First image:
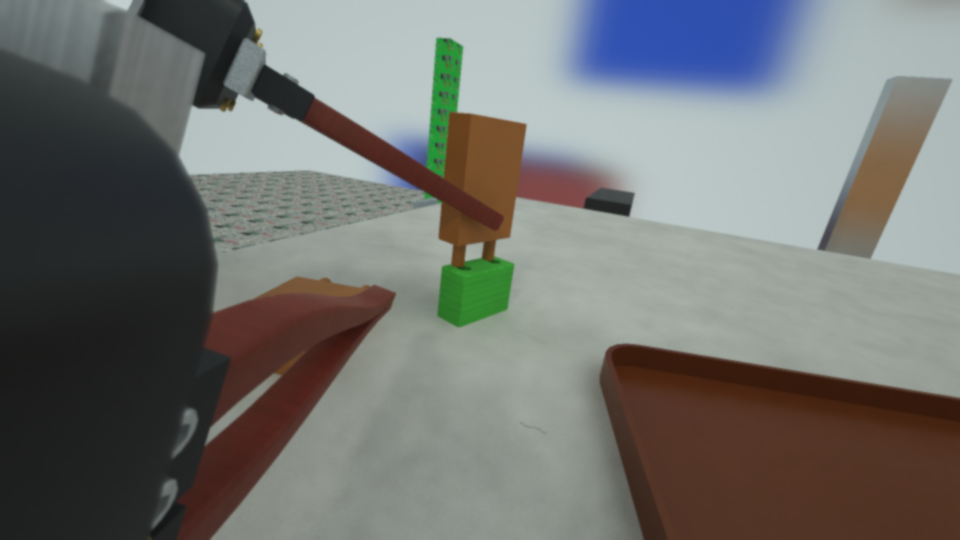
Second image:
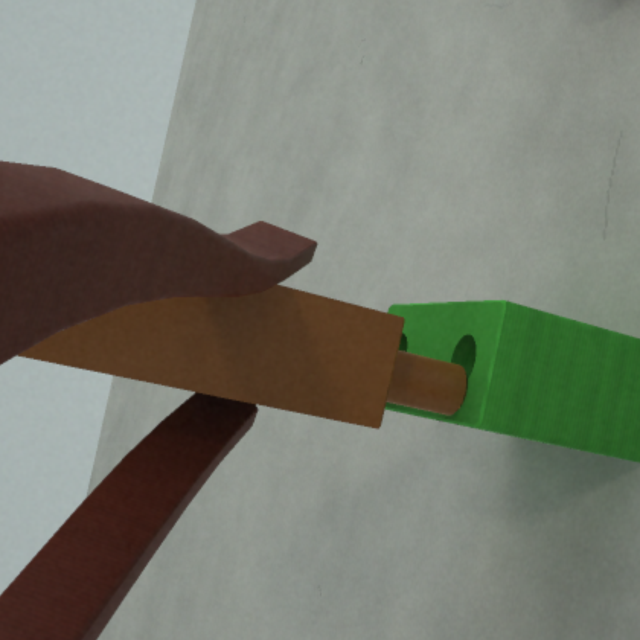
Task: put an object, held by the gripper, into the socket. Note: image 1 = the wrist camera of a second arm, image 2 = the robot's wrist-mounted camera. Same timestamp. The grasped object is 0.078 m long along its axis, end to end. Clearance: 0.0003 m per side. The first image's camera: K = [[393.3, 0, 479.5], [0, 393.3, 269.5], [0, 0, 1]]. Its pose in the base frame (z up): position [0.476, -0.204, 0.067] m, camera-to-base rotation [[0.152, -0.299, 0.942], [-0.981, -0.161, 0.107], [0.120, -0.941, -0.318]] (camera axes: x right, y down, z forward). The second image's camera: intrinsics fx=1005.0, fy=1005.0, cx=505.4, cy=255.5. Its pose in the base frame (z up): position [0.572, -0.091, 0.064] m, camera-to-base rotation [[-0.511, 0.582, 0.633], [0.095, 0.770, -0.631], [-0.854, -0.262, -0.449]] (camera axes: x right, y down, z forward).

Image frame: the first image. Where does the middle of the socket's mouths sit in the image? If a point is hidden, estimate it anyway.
(479, 264)
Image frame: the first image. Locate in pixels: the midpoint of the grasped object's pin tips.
(473, 262)
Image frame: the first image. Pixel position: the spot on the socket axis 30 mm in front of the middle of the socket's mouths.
(486, 212)
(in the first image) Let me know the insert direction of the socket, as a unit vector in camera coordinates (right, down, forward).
[-0.12, 0.94, 0.32]
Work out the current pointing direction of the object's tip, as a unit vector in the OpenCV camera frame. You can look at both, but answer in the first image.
[-0.12, 0.94, 0.32]
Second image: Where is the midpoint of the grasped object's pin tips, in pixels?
(422, 386)
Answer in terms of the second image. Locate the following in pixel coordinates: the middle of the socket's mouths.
(427, 357)
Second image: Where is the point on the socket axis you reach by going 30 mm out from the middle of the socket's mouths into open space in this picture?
(242, 312)
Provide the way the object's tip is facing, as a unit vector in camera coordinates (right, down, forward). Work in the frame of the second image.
[0.85, 0.26, 0.45]
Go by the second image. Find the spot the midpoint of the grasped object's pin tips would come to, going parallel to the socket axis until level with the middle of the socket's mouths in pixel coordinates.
(423, 386)
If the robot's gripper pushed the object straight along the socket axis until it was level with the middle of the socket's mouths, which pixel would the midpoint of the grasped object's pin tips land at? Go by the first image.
(473, 262)
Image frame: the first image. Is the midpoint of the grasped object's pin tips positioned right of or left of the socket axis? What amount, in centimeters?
left, 0.4 cm
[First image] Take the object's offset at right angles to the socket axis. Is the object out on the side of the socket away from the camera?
Yes
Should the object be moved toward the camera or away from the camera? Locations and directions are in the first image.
toward the camera
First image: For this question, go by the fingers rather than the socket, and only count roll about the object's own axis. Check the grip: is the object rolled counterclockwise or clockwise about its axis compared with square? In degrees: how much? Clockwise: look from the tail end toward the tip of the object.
counterclockwise, 20.5 degrees
